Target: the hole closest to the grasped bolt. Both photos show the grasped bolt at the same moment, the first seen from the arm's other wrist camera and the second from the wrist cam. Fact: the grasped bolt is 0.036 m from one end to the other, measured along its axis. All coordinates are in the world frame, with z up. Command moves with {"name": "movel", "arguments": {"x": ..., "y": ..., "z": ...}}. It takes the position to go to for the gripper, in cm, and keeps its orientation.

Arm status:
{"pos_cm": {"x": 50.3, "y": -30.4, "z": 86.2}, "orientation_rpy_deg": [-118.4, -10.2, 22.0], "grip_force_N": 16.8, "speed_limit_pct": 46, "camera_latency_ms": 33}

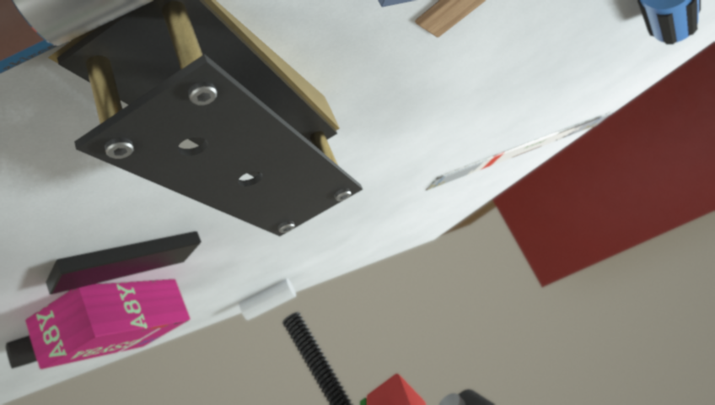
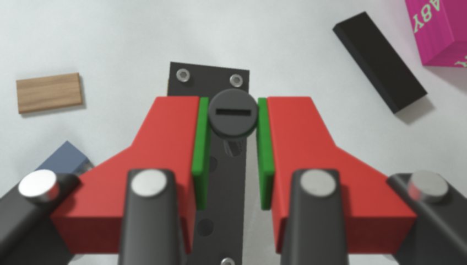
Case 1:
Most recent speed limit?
46%
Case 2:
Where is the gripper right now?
{"x": 50.3, "y": -30.4, "z": 86.2}
